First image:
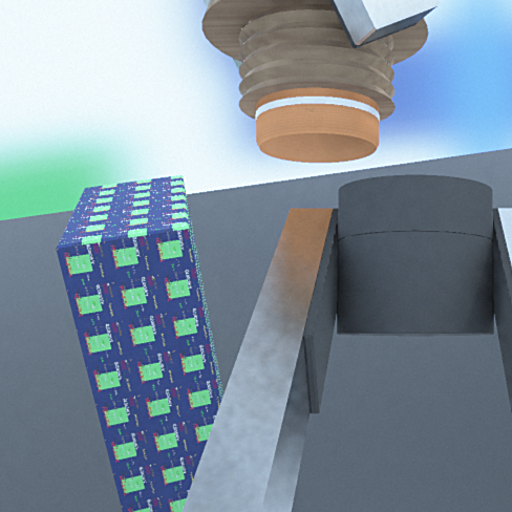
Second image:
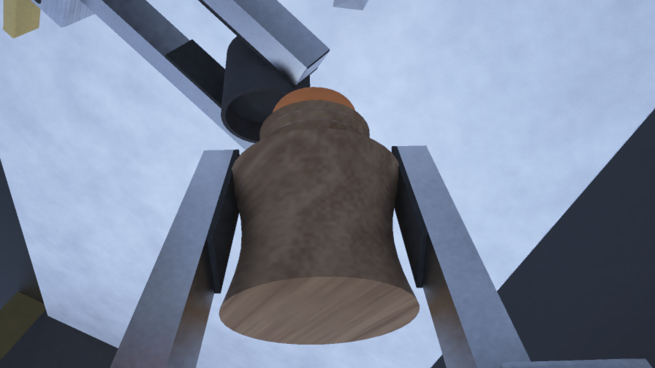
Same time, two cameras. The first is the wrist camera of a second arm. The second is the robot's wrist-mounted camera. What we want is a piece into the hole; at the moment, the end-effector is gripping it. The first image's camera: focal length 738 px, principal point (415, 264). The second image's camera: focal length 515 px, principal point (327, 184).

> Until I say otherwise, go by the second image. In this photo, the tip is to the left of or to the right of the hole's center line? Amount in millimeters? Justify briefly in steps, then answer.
Tip at (314, 115), hole at (266, 118)
Gap along the axis ≈ 9.3 mm
Pushed straight in, it lands at (313, 88)
Its miss has a component of 47.1 px to the right
Scale that way ≈ 3.56 px/mm
Offset = 47.1 / 3.56 = 13.2 mm
Answer: 13.2 mm right
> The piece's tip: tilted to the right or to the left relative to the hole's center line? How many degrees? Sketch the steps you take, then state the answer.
Tip at (314, 115)
50 mm back along its center line: (319, 297)
If it were straight, that would be at (318, 299)
The difference has a component of 0.3 px to the right
At about 4.75 px/mm, that's 0.3 / 4.75 = 0.1 mm
Its rear end leans asin(0.1 / 50) = 0° that way
Answer: 0°
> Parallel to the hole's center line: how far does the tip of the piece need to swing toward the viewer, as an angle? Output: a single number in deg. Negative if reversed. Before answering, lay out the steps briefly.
If it were straight, the piece would be seen about 50° from end-on
It's seen about 49° from end-on
Its rear end leans 50 - 49 = 1° toward the viewer, so its tip points away from the viewer
Answer: 1
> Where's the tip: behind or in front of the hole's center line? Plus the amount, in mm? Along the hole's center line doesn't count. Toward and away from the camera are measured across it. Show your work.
The second image: tip at (314, 115), hole at (266, 118)
The first image: tip at (318, 149), hole at (415, 192)
Let g be the gap along the axis, d the offset away from the second image's camera, and s the offset to the right in the second image
s ≈ 13.2 mm
In the second image it looks -1.5 mm out along the axis: 0.78 g + 0.63 d - 0.04 s = -1.5
In the first image it looks -17.4 mm across the axis (right is positive): 0.91 d - 0.41 s = -17.4
Solving: g = 9.4 mm, d = -13.2 mm
Answer: 13.2 mm in front
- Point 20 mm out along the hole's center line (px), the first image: (415, 78)
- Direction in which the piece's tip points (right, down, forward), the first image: [0.02, 0.99, -0.10]
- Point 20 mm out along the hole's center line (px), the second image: (263, 175)
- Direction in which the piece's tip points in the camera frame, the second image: [-0.04, -0.84, 0.55]
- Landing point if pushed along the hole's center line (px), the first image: (317, 200)
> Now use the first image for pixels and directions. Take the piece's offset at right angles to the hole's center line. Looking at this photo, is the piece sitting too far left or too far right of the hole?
It's sitting too far left.
